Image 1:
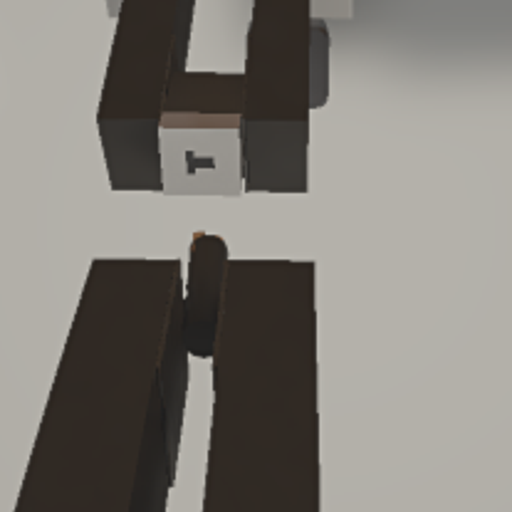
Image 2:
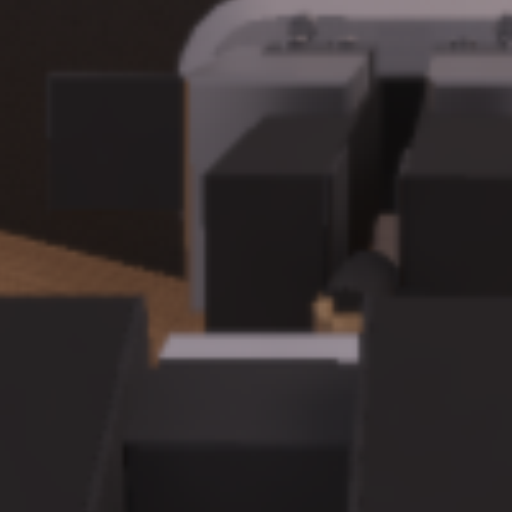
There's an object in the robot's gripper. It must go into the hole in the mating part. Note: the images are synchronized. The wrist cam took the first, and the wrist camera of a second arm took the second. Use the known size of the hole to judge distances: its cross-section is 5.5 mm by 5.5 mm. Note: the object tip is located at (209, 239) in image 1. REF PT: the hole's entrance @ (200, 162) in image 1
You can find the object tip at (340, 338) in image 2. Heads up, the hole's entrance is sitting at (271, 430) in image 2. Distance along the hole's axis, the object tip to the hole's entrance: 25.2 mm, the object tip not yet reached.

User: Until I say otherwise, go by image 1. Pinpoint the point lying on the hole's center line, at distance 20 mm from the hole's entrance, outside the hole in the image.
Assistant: (189, 222)
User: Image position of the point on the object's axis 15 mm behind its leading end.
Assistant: (206, 287)
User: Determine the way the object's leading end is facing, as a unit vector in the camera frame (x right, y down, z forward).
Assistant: [-0.06, -0.50, 0.86]
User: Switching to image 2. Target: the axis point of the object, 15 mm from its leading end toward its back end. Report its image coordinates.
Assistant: (356, 307)
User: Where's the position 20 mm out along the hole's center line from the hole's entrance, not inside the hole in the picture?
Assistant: (290, 353)
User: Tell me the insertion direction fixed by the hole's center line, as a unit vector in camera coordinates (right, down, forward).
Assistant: [0.03, 0.23, -0.97]
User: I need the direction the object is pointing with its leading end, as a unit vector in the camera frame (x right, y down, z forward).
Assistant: [-0.02, 0.14, -0.99]
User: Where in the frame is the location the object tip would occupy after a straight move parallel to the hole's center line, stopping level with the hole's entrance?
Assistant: (323, 433)
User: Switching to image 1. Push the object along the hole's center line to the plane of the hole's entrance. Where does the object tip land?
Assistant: (221, 161)
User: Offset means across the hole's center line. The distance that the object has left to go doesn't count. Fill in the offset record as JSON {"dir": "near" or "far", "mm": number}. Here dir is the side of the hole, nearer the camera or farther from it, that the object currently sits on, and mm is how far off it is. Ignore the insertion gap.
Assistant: {"dir": "near", "mm": 1.0}
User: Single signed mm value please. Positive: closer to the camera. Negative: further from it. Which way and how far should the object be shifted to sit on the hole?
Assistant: -1.0
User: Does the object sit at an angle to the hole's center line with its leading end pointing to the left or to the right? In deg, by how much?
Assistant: 2° left
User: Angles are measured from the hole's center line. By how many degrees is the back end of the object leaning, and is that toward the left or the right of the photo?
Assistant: 2°, toward the right.
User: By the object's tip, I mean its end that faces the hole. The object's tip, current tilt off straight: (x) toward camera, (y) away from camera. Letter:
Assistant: y
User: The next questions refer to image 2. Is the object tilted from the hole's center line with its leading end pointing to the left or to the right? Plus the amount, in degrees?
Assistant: 4° left
